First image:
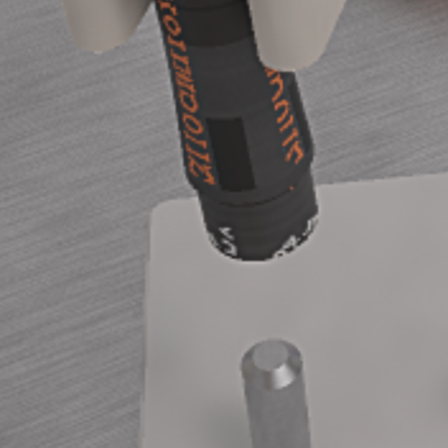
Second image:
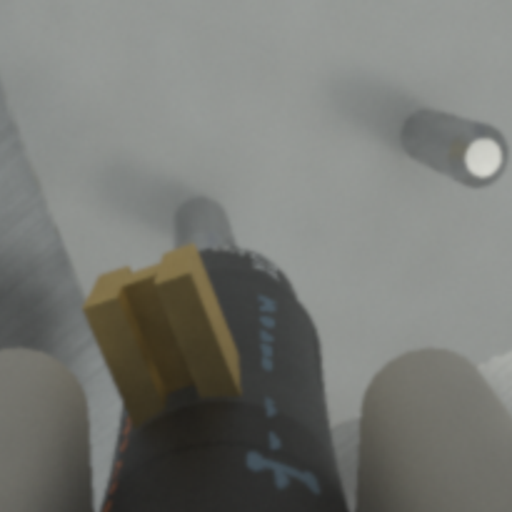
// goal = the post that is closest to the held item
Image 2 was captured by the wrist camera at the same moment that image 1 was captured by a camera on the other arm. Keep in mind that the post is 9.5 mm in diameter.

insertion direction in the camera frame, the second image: [-0.06, 0.00, 1.00]
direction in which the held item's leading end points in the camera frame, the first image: [0.08, 0.79, 0.61]
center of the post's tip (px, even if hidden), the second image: [208, 268]
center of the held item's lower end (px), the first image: [262, 219]
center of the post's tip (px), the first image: [270, 355]
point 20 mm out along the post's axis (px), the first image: [259, 269]
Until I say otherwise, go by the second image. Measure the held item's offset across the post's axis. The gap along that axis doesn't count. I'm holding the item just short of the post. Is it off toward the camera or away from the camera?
It's off toward the camera.
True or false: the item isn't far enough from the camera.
True
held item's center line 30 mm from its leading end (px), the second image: [224, 444]
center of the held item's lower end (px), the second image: [224, 317]
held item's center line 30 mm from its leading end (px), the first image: [229, 60]
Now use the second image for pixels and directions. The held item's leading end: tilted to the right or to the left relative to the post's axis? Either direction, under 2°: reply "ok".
right
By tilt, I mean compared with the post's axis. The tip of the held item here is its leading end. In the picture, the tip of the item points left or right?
right
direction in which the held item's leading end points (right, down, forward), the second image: [0.00, 0.00, 1.00]
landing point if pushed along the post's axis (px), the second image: [212, 253]
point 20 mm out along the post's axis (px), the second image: [215, 312]
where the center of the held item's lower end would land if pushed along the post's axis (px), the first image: [278, 345]
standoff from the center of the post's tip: 28 mm
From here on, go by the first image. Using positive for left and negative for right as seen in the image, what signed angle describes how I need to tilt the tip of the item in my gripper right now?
3°
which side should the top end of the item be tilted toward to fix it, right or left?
right
